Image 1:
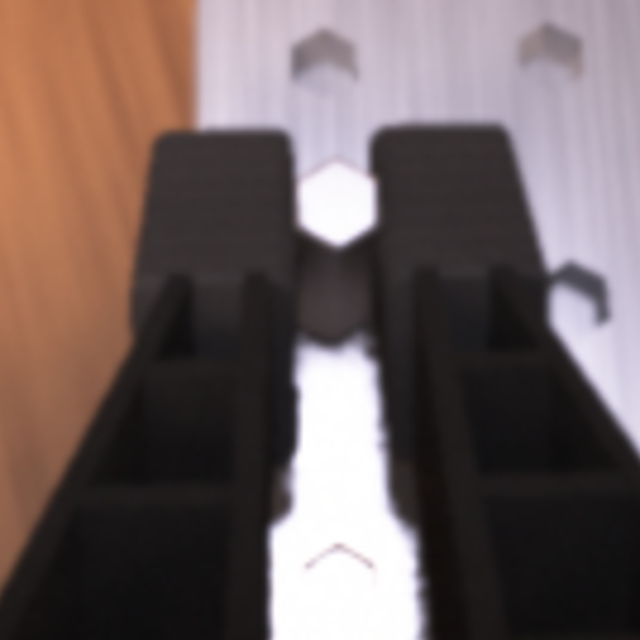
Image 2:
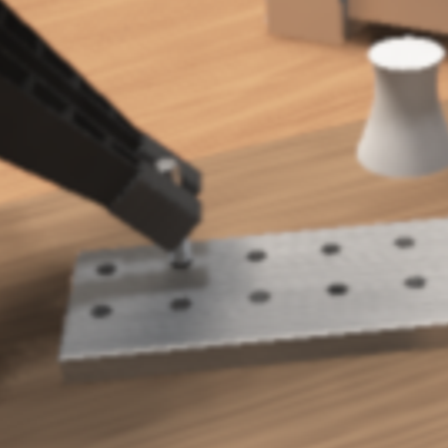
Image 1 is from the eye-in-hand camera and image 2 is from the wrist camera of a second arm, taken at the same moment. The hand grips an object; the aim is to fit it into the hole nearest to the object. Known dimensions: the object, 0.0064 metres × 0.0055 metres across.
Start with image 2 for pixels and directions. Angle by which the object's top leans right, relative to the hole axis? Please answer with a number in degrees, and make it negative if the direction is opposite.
0
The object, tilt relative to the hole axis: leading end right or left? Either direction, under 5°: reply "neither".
neither
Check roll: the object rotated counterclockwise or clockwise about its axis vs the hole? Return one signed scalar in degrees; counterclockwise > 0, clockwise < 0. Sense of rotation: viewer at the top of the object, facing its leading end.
0
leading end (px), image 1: [331, 304]
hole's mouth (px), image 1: [331, 306]
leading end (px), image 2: [180, 259]
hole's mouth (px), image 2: [181, 262]
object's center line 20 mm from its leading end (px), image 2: [171, 198]
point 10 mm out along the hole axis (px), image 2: [177, 233]
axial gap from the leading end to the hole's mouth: 1.2 mm
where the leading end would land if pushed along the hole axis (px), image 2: [181, 262]
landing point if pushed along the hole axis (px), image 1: [330, 307]
